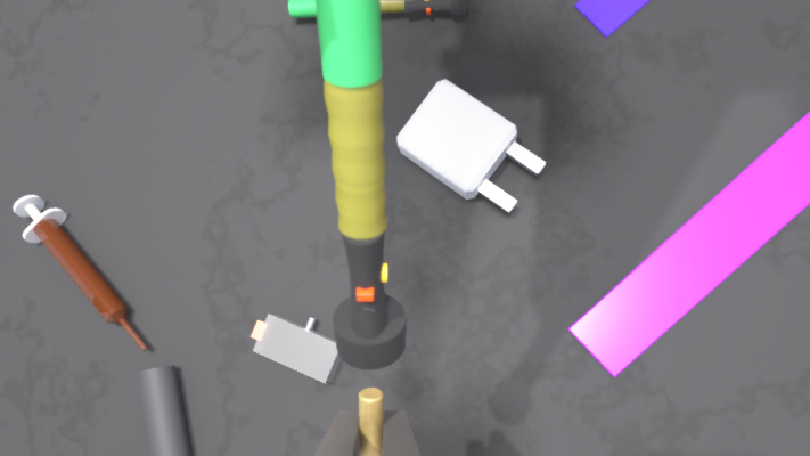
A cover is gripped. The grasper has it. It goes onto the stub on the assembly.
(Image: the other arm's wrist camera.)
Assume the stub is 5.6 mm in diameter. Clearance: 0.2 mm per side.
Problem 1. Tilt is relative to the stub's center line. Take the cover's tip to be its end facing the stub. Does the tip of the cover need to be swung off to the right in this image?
No.

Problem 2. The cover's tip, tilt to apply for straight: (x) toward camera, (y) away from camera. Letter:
x

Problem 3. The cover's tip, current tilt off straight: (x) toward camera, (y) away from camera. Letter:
y

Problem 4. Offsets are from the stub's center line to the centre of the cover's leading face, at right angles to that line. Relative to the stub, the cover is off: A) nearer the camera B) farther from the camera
A

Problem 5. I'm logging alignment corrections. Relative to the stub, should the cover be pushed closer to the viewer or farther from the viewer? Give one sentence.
It should be pushed farther from the viewer.

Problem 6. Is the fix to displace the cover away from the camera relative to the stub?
Yes
